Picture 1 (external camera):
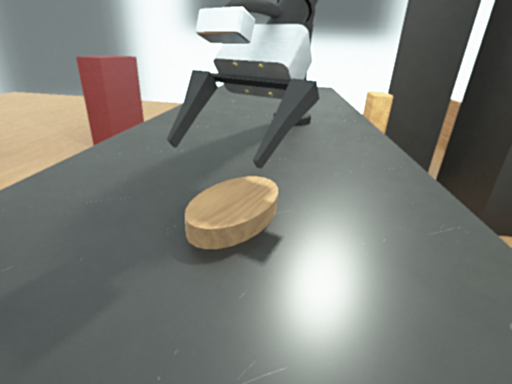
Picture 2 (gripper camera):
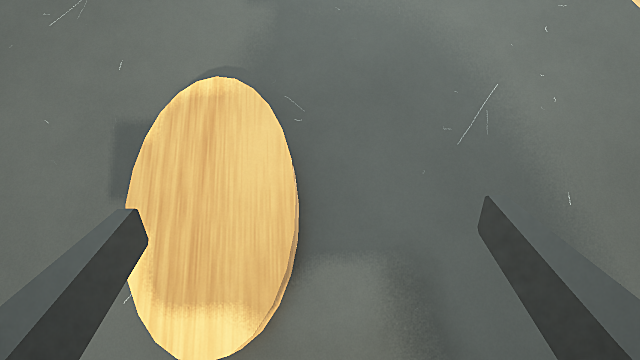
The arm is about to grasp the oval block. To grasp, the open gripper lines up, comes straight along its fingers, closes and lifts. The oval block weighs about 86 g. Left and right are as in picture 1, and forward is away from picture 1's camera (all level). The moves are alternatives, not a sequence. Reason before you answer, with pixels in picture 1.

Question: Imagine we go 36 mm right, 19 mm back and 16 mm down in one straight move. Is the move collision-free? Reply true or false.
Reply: Path of the gripper's tip: (210, 153) to (243, 175)
Height above the table: 52 mm to 37 mm
Nothing is in the way.
Answer: true

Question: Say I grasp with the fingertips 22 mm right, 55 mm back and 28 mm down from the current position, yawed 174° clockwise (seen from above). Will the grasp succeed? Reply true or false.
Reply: Open fingertips: (179, 189) and (281, 215)
Their height above the table: 25 mm
Way in: clear.
The fingers overlap it by 2 mm from their tips.
They meet a corner or a slope.
That's too steep for friction to hold.
Answer: false

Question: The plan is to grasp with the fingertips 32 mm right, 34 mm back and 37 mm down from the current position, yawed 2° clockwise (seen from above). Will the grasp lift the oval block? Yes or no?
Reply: Open fingertips: (198, 186) and (286, 216)
Their height above the table: 16 mm
Way in: clear.
The fingers overlap it by 16 mm from their tips.
Width at the pads: 71 mm
Once gripped, the pads press on it head-on.
Weight: about 86 g
Center of mass: (235, 207)
The pads can hold that.
Answer: Yes

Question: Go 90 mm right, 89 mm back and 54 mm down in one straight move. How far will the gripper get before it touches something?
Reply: Path of the gripper's tip: (210, 153) to (302, 249)
Height above the table: 52 mm to -2 mm
After 72 mm, a finger hits the oval block at (211, 186).
Answer: About 72 mm

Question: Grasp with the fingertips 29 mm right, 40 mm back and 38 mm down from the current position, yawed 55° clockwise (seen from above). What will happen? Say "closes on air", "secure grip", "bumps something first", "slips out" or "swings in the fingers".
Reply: Open fingertips: (233, 182) and (236, 234)
Their height above the table: 15 mm
Way in: a finger hits the oval block at (248, 176).
Answer: bumps something first

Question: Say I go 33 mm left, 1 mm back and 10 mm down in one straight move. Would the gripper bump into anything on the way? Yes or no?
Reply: Path of the gripper's tip: (210, 153) to (179, 161)
Height above the table: 52 mm to 42 mm
Nothing is in the way.
Answer: No

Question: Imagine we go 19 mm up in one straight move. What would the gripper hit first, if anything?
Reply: Path of the gripper's tip: (210, 153) to (210, 136)
Height above the table: 52 mm to 71 mm
Nothing is in the way.
Answer: Nothing

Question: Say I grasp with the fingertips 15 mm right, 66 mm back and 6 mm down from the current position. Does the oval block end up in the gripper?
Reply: Open fingertips: (172, 170) and (273, 201)
Their height above the table: 47 mm
Way in: clear.
Between the pads: nothing. They close 28 mm to the side of it.
Answer: No.
